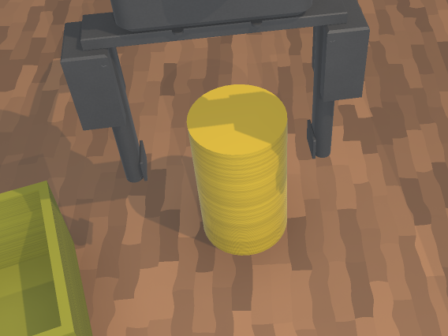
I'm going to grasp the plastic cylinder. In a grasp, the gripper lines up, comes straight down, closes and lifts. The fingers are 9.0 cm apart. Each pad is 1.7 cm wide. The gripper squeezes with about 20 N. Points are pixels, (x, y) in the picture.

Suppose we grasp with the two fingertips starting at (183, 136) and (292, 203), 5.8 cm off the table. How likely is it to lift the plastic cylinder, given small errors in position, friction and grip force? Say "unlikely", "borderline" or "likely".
likely
